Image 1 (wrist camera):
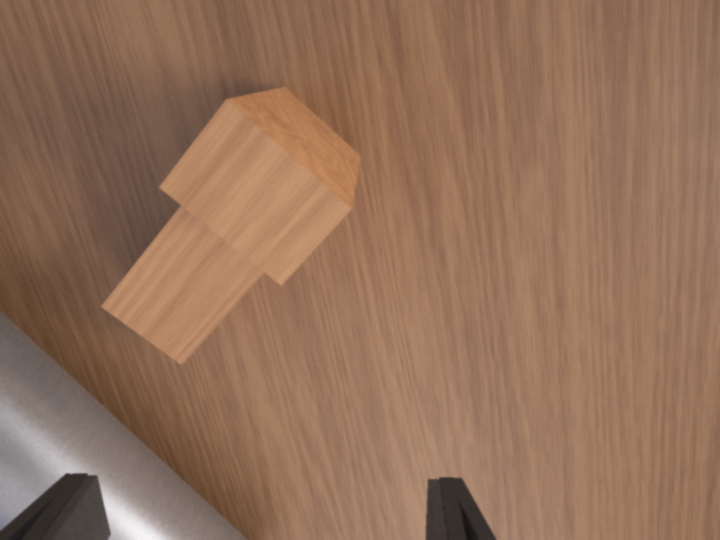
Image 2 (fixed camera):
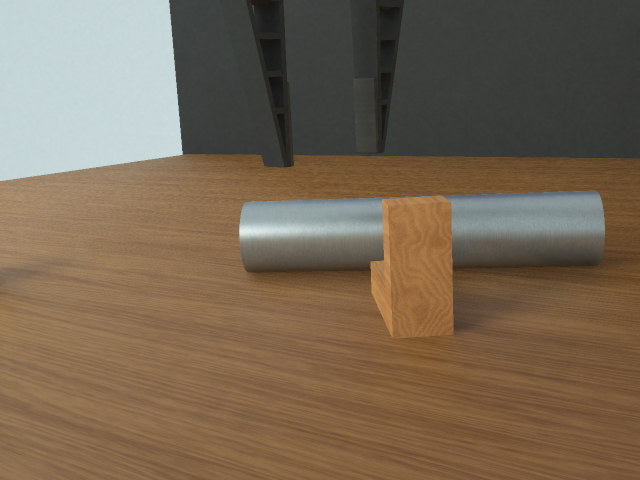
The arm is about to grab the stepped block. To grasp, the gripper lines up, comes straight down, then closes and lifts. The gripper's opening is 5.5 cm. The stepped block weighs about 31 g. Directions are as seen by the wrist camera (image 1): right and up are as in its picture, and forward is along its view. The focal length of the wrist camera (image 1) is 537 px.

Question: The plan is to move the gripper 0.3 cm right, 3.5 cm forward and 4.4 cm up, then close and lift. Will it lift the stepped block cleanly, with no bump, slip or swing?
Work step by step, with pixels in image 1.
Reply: Open fingertips: (189, 252) and (421, 252)
Their height above the table: 2.5 cm
Way in: clear.
The fingers overlap it by 3.3 cm from their tips.
They meet a corner or a slope.
That's too steep for friction to hold.
Answer: No.

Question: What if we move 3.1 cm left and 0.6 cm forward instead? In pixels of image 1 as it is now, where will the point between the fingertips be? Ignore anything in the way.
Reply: (99, 491)

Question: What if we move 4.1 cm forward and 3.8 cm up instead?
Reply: (293, 279)
